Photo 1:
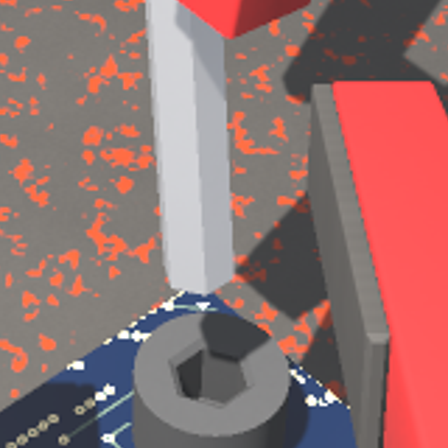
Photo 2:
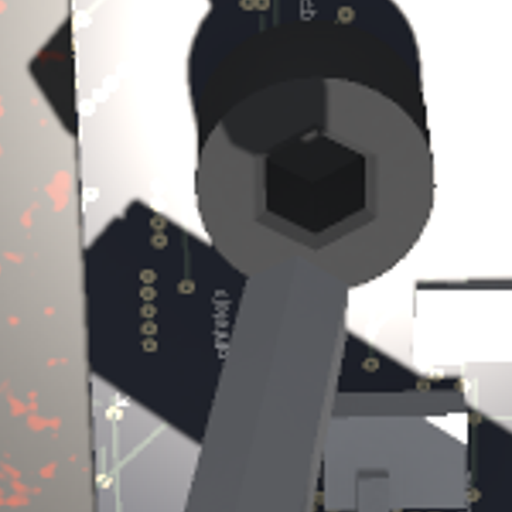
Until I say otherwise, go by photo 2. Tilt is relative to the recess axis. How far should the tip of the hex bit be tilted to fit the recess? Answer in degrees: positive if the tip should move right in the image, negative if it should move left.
-7.4°
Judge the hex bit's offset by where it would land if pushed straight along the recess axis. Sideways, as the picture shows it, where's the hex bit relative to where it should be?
Too far left
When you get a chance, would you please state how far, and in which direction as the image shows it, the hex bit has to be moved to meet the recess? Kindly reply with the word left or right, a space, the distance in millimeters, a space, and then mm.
right 1.6 mm
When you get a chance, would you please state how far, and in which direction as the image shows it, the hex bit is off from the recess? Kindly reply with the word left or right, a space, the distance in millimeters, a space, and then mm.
left 1.6 mm
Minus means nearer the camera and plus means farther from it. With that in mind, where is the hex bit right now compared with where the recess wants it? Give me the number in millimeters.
+1.1 mm
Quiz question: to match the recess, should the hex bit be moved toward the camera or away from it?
Toward it
